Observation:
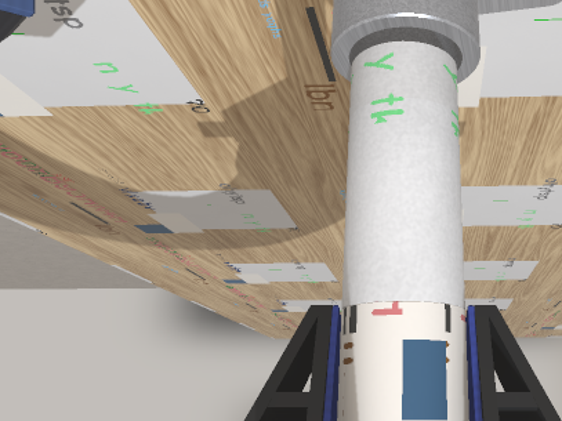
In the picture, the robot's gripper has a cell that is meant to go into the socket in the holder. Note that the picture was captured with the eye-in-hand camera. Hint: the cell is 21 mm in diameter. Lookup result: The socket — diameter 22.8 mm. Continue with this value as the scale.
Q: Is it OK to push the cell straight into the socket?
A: Yes. It's lined up and straight, so slide it straight in.
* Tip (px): (404, 69)
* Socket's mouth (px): (405, 60)
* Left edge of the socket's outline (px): (349, 60)
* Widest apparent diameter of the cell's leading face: 105 px
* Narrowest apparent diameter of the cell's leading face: 55 px
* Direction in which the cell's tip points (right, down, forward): [0.00, -0.93, 0.37]
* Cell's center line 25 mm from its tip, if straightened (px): (403, 186)
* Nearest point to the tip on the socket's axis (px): (405, 70)
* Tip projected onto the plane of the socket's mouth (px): (404, 59)
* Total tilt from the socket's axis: 0.0°
